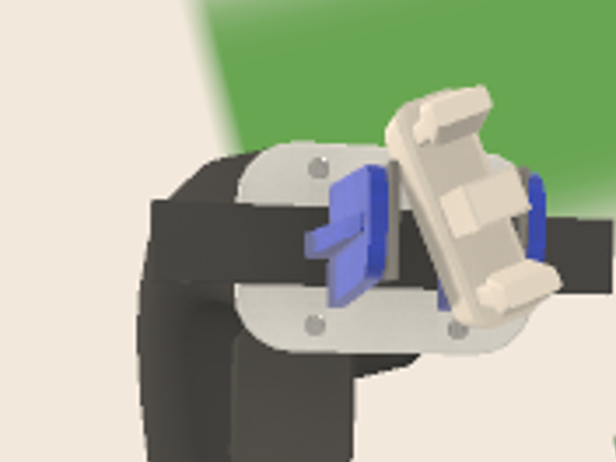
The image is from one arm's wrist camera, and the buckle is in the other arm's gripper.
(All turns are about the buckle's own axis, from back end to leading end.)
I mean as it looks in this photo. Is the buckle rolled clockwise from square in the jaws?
no
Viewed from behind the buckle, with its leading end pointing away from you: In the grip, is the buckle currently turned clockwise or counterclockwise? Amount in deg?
clockwise, 23 degrees
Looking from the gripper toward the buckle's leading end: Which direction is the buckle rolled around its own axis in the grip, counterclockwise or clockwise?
clockwise
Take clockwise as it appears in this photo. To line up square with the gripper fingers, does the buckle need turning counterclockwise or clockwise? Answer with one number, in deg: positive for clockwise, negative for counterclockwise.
23
